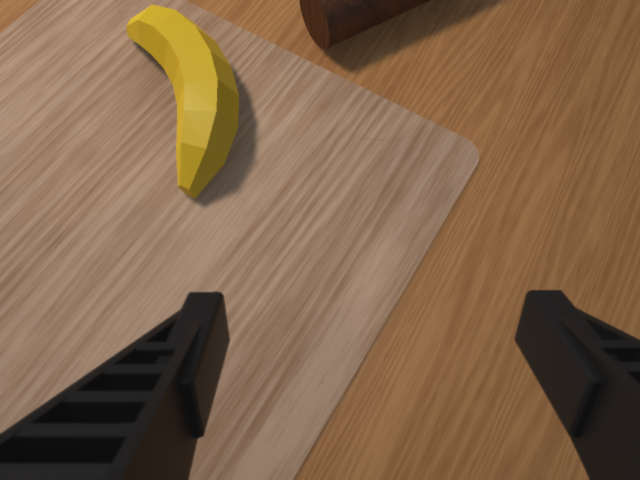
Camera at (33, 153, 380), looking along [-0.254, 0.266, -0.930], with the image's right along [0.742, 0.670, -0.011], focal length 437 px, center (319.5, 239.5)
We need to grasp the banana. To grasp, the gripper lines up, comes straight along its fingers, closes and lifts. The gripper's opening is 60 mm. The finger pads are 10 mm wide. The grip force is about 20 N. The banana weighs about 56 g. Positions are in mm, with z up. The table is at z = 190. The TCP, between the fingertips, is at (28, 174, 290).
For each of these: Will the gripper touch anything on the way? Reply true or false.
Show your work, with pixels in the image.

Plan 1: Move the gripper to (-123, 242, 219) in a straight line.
Path of the gripper's tip: (372, 316) to (206, 35)
Height above the table: 100 mm to 29 mm
Nothing is in the way.
Answer: false
